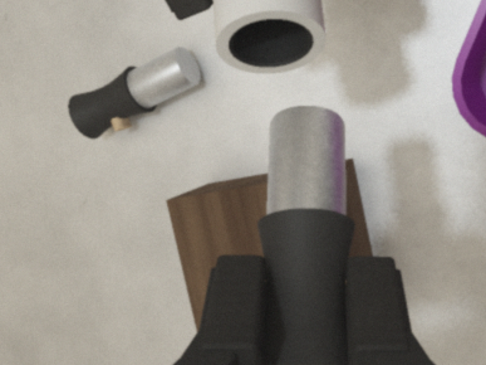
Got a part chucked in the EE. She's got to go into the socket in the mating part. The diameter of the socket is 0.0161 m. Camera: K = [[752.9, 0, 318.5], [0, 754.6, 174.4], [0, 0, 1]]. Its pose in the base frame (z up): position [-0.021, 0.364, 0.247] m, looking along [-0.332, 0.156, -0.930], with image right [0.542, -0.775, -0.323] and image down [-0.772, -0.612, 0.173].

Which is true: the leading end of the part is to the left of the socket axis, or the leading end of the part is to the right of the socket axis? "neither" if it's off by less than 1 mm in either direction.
right
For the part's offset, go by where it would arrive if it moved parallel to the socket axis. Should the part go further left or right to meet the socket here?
left
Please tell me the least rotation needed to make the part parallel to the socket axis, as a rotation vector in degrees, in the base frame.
[4, 0, 4]
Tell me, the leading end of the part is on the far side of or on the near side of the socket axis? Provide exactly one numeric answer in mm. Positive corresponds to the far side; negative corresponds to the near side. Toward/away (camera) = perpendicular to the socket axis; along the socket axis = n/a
1.5
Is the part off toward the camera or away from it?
away
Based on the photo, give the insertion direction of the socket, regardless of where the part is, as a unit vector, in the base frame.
[0.52, 0.70, -0.50]
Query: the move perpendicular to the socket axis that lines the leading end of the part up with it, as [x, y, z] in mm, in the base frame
[-2.6, 4.2, 3.2]
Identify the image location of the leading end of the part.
(307, 123)
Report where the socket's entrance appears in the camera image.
(271, 44)
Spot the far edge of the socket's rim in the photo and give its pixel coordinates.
(273, 65)
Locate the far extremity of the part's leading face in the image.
(308, 139)
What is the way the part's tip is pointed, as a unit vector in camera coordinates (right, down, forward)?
[0.00, -0.91, 0.41]
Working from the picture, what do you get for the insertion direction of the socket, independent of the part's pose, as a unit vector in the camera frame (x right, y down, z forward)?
[-0.10, -0.91, 0.40]
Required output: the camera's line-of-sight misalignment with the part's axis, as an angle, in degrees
62
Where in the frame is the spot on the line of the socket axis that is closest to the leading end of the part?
(277, 122)
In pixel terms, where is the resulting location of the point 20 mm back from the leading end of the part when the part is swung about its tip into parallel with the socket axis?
(317, 218)
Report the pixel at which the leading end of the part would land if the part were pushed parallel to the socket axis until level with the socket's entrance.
(299, 45)
